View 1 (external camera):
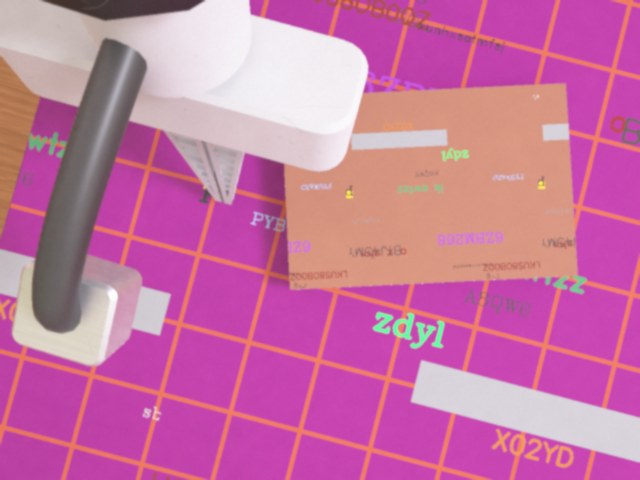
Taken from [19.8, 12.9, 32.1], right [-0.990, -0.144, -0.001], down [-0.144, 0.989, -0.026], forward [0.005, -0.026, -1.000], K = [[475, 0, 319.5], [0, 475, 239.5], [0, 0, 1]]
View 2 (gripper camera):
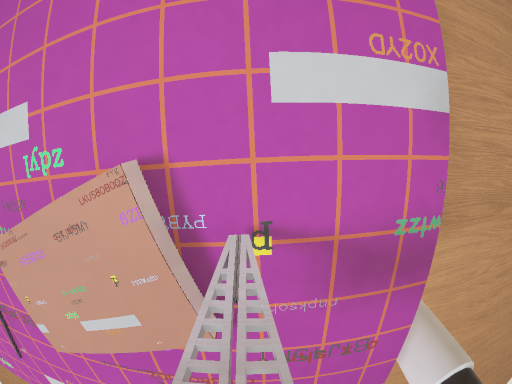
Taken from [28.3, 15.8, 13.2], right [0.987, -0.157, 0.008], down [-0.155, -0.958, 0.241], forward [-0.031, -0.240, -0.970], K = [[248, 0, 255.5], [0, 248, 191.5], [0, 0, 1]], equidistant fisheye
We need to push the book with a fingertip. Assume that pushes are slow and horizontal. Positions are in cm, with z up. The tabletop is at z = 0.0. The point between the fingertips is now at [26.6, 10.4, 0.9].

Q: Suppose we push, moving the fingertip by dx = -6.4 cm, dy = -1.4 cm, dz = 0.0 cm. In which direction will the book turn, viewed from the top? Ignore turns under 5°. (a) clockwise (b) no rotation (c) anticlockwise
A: b

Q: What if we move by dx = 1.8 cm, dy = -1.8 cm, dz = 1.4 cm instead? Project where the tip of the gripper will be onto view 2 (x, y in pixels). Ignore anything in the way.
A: [279, 275]

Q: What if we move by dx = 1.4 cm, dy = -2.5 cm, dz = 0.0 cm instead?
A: [271, 272]
